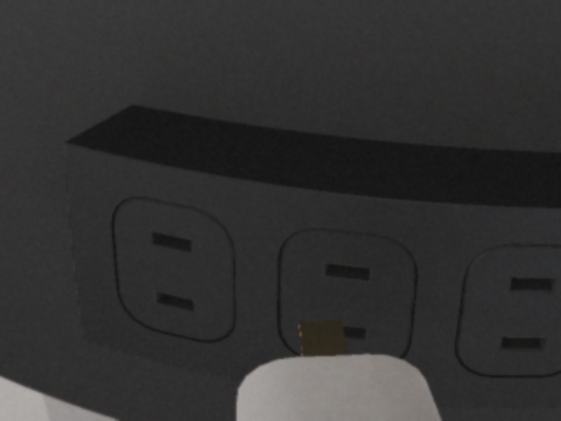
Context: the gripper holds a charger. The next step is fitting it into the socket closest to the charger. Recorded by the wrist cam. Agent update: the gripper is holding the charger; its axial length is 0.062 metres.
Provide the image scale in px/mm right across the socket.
6.0
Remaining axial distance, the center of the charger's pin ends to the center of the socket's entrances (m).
0.0119 m
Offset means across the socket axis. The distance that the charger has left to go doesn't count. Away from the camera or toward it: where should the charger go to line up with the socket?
Toward it
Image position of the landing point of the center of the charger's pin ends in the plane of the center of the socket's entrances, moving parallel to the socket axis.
[332, 314]
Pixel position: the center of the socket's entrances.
[345, 303]
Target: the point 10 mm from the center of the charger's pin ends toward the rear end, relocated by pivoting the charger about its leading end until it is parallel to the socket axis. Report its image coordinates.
[310, 393]
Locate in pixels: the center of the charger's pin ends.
[321, 354]
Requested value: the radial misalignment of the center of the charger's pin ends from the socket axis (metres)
0.0034 m
